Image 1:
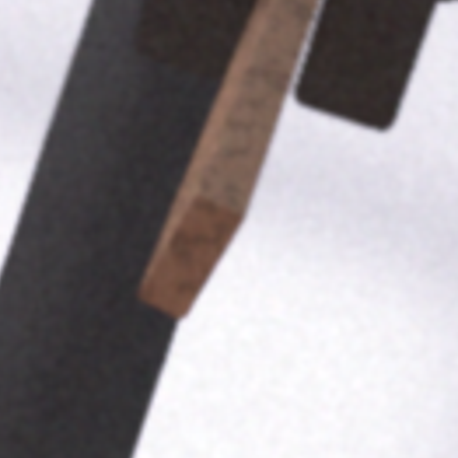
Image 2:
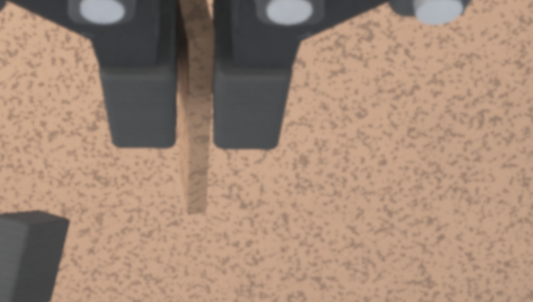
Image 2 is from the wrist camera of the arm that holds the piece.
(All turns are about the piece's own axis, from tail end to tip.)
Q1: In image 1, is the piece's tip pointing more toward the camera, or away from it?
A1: toward
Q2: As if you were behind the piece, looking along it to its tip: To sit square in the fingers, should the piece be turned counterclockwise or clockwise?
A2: clockwise
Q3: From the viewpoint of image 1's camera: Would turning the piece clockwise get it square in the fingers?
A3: no
